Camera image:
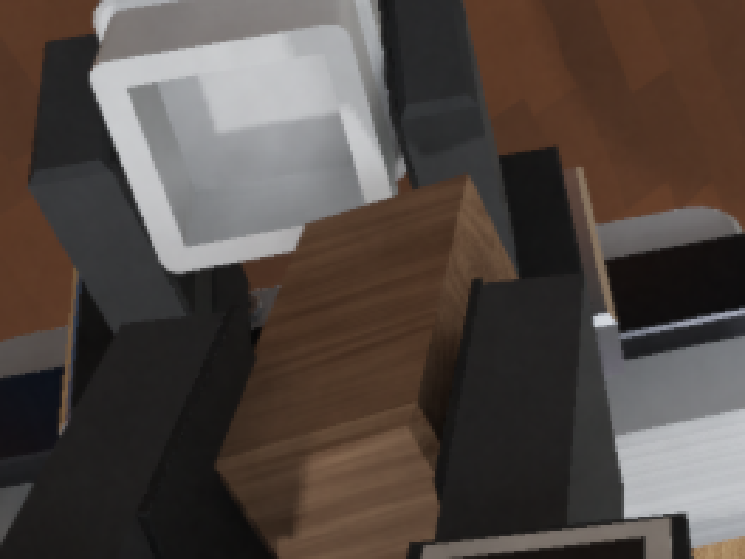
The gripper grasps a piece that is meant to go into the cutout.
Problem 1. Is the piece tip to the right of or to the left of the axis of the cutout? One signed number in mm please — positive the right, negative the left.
17

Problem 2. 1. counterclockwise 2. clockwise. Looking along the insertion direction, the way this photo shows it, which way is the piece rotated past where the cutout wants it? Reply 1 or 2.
1

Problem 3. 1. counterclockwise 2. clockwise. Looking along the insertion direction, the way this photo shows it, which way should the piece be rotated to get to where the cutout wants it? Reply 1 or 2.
2

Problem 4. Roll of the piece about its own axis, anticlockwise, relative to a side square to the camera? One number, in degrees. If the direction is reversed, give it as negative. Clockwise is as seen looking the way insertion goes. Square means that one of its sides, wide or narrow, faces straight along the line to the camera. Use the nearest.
36

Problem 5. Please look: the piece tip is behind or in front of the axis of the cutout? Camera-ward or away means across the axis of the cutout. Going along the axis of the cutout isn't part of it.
behind

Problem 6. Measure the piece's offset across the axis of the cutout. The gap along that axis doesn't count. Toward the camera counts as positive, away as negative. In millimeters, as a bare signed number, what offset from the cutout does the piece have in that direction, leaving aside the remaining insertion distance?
-4

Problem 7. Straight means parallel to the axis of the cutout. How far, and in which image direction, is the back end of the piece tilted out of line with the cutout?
9° to the left

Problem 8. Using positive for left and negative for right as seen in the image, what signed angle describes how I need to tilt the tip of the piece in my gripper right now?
9°

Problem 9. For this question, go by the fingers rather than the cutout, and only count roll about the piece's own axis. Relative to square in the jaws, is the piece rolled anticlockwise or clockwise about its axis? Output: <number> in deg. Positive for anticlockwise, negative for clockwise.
12
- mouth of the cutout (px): (252, 153)
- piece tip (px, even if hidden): (424, 262)
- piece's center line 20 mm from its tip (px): (394, 381)
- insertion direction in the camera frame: [-0.22, -0.54, 0.81]
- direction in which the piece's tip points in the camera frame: [-0.06, -0.52, 0.85]
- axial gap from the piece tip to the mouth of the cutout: 14 mm
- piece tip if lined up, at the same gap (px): (243, 221)
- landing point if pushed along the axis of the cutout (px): (419, 194)
